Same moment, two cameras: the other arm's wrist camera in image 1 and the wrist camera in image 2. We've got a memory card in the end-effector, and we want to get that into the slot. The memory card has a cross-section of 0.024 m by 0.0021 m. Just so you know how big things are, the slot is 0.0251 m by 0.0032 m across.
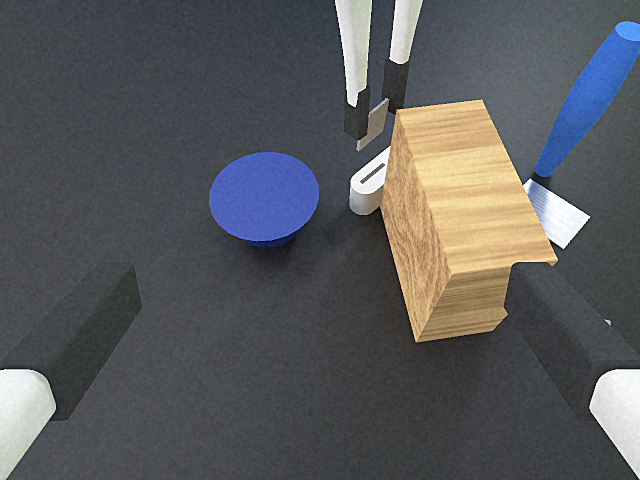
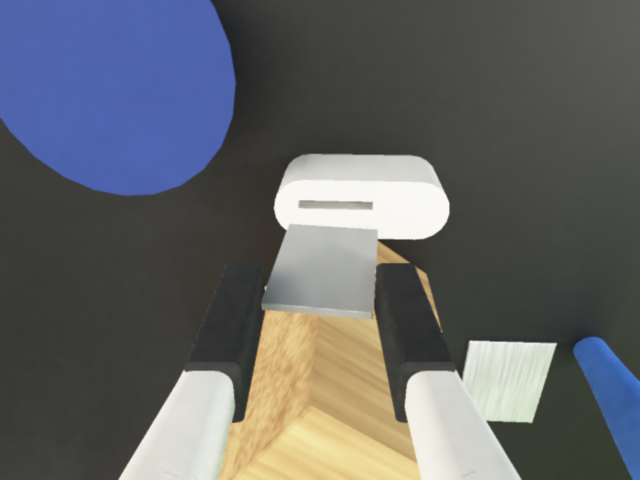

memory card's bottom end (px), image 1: [369, 140]
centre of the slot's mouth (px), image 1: [372, 173]
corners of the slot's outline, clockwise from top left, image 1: [359, 181], [382, 162], [385, 164], [362, 184]
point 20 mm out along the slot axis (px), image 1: [375, 154]
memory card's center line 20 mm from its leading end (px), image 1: [372, 121]
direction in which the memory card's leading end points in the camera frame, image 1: [0.00, 0.39, 0.92]
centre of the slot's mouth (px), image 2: [335, 205]
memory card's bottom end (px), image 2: [333, 229]
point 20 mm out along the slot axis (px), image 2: [333, 233]
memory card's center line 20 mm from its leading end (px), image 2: [323, 276]
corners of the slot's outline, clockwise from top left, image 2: [297, 199], [373, 201], [373, 210], [298, 208]
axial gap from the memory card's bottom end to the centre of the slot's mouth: 29.5 mm
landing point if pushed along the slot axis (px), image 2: [336, 187]
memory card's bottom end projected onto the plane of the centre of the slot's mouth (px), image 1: [366, 168]
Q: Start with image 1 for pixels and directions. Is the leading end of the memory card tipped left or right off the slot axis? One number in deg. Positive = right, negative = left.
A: -2
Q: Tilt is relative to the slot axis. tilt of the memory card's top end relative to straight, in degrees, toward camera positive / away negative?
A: +7°
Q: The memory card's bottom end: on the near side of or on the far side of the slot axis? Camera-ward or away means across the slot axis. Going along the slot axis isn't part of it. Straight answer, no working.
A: far side
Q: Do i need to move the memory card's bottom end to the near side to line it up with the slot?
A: yes
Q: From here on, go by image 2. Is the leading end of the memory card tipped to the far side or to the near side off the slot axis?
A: near side
